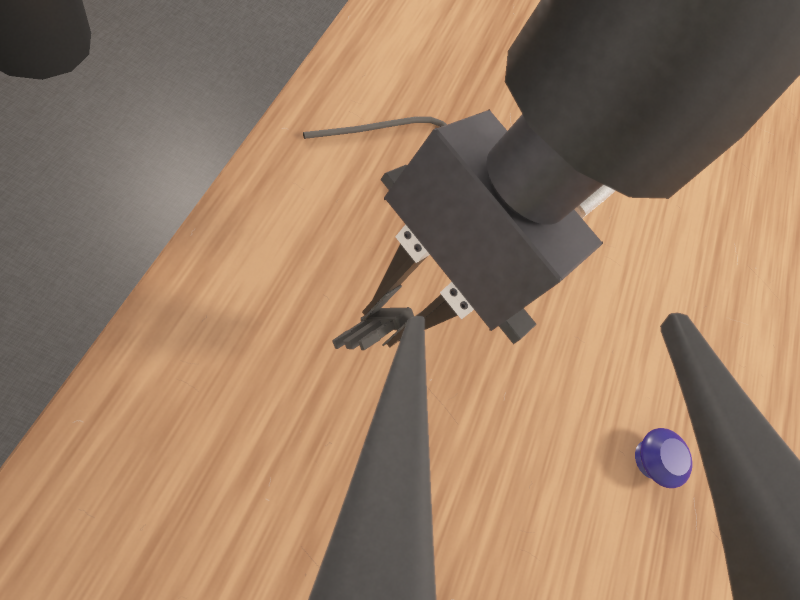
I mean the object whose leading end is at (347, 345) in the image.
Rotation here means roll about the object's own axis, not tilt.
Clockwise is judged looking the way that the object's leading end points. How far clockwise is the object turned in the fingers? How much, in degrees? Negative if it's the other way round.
-29
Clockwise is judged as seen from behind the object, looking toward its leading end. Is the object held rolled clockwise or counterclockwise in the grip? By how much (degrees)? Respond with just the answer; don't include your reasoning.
Counterclockwise, 29°
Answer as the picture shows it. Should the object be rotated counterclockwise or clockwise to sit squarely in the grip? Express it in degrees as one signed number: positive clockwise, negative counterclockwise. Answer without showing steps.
-29
